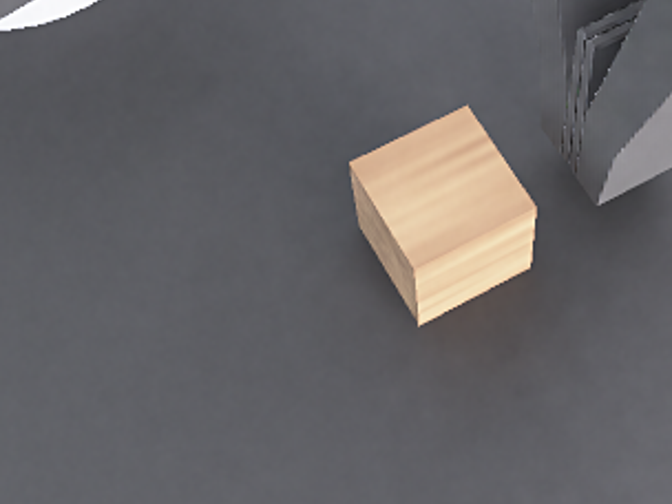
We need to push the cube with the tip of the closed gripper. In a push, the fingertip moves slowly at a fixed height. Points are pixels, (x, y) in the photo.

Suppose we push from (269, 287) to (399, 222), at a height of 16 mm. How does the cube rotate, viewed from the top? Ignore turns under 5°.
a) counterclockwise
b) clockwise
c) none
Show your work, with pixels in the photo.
In the photo, it goes mostly right.
The center of mass is at (443, 216). Projected to the push's height, it's at (442, 200).
The push's line passes through the center of mass.
Pushing right, through the center of mass, slides it with almost no turn.
Answer: c
